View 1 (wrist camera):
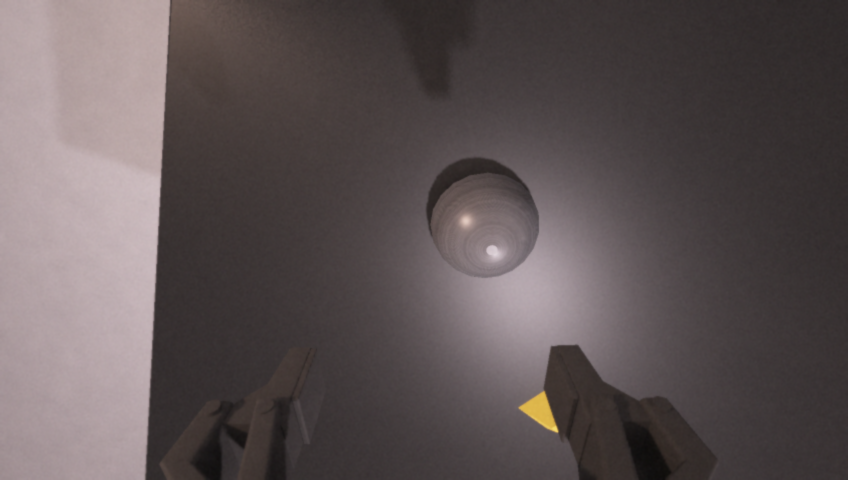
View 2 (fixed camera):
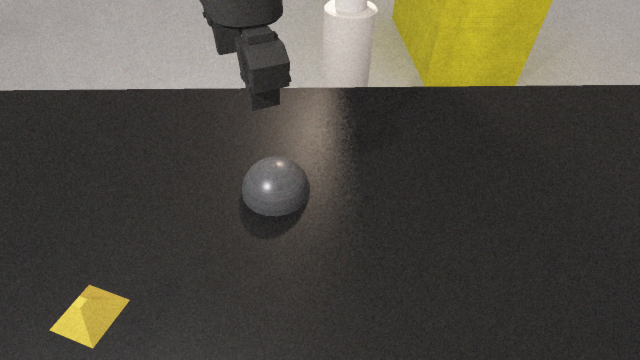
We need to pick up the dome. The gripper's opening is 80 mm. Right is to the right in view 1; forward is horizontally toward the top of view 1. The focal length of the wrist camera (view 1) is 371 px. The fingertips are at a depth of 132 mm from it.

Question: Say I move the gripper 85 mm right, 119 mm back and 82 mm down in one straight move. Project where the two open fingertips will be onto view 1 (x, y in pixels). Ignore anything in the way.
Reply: (495, 405) and (610, 404)

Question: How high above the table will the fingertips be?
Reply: 23 mm

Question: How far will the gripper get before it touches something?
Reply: All the way
